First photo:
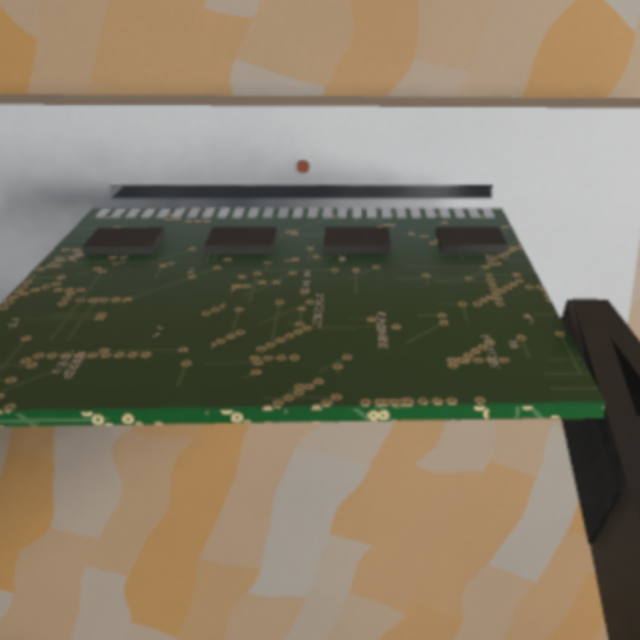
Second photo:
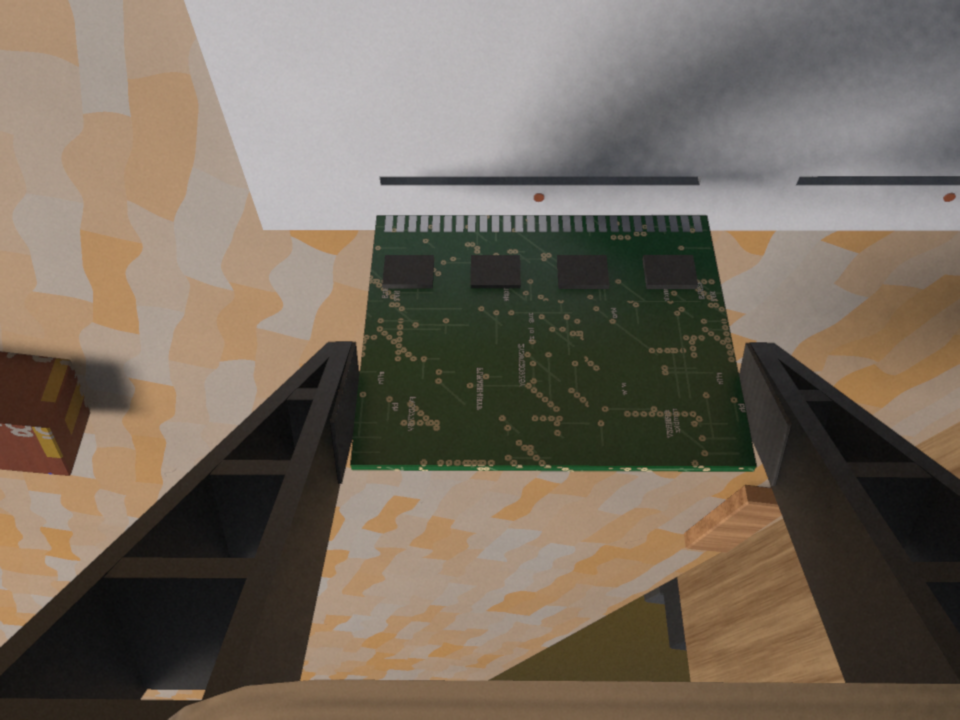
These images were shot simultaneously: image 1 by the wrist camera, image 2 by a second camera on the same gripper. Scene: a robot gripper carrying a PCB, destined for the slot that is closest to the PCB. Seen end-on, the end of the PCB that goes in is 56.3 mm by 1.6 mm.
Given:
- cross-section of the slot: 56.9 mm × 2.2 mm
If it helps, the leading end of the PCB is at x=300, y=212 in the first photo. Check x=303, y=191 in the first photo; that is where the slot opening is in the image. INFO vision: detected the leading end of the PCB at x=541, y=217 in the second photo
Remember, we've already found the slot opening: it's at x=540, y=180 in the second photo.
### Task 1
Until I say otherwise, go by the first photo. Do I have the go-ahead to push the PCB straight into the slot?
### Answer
Yes. It's lined up and straight, so guide it straight in.
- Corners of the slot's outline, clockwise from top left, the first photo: x=111, y=184, x=491, y=184, x=490, y=198, x=112, y=198
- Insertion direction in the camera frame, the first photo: [-0.05, -0.36, 0.93]
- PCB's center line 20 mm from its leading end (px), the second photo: x=545, y=311
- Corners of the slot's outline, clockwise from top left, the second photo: x=380, y=176, x=700, y=176, x=698, y=185, x=382, y=185
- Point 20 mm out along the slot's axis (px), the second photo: x=544, y=268
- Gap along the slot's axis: 0.89 cm
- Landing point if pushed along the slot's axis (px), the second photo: x=539, y=180
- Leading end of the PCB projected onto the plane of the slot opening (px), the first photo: x=304, y=192

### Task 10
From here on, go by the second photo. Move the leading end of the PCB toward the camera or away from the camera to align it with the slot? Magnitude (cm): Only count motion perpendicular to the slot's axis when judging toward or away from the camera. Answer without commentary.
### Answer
Away, 0.02 cm
